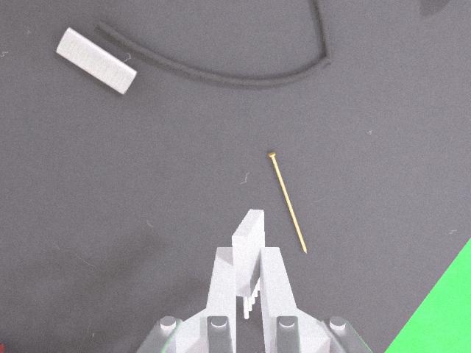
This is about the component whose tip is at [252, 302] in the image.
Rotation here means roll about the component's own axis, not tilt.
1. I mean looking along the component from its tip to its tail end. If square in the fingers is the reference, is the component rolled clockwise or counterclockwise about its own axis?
Counterclockwise
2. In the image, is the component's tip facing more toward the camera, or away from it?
Away
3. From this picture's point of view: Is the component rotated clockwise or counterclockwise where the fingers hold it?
Clockwise
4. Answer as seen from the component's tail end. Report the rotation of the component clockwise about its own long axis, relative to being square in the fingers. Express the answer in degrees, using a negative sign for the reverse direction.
16
